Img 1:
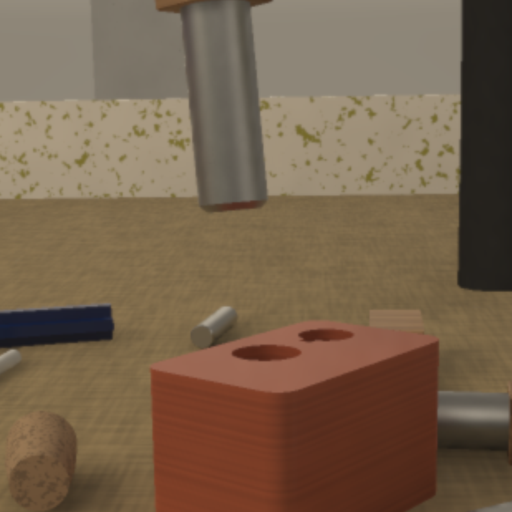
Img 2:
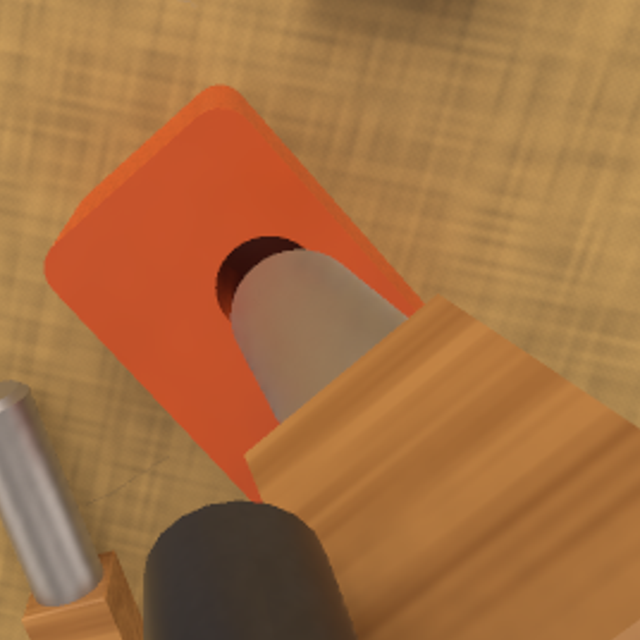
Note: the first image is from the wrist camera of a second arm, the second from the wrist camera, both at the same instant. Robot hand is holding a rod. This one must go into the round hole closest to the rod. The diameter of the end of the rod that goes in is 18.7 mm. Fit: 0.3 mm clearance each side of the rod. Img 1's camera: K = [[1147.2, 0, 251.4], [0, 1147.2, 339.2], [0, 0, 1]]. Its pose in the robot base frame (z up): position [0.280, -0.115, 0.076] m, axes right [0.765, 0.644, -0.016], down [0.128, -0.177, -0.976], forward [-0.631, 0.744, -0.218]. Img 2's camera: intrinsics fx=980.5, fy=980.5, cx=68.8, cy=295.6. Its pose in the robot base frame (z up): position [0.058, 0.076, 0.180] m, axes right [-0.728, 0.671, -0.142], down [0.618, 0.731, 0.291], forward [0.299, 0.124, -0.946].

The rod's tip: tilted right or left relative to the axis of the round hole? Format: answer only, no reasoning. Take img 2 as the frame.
Left
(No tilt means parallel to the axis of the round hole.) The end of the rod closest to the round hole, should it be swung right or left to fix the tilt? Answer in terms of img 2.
It should be swung right.
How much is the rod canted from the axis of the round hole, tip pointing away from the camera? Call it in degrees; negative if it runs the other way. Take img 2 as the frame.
2
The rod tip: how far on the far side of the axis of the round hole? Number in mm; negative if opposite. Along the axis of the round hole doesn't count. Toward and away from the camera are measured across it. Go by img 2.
-7.5
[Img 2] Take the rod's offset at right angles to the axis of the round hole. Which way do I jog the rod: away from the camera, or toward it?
away
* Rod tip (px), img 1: (234, 210)
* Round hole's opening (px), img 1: (266, 352)
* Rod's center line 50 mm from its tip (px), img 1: (216, 20)
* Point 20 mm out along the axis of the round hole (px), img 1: (265, 281)
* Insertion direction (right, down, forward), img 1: [0.02, 0.98, 0.22]
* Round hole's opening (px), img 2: (268, 287)
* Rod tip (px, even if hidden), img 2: (294, 311)
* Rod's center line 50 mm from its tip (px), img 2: (402, 444)
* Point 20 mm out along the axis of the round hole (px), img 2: (274, 321)
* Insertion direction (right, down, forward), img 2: [0.14, -0.29, 0.95]
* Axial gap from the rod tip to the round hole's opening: 39.3 mm
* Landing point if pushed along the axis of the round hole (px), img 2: (277, 244)
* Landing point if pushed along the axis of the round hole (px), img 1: (236, 353)
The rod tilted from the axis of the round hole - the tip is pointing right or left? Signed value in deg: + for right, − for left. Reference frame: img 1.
4
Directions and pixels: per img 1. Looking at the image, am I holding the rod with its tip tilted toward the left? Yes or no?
No
